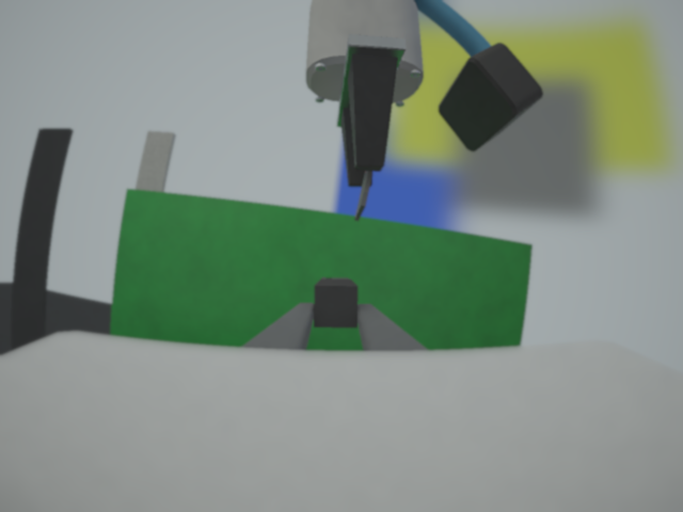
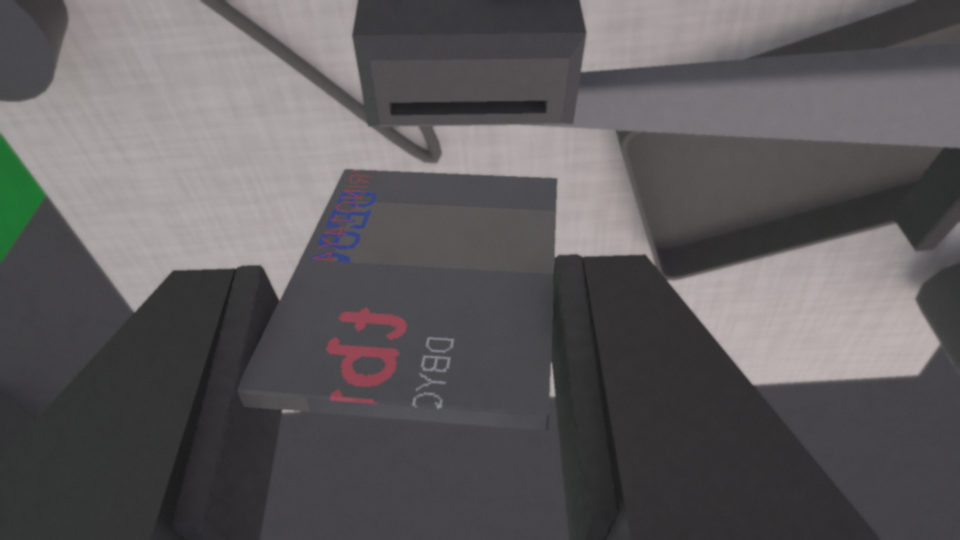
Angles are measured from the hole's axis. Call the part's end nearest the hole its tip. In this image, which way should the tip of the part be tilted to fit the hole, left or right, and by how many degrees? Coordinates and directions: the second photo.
Left, 8 degrees
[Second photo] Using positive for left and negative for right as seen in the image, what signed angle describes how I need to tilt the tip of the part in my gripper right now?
8°
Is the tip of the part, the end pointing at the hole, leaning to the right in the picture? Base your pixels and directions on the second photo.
Yes
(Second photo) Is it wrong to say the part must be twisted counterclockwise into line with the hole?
Yes
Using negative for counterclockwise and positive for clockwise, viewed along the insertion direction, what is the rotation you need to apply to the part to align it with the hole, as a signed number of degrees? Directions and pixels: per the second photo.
+2°
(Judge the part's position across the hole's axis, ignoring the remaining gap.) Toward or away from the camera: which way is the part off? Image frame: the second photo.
Toward the camera
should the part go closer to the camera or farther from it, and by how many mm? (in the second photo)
farther from the camera, 13.1 mm
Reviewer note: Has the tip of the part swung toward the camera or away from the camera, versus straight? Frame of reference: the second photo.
The tip has swung 12° away from the camera.
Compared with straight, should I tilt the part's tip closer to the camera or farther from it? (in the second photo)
Closer to the camera.
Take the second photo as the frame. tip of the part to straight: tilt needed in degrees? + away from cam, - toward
-12°
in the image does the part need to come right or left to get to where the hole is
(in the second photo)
right
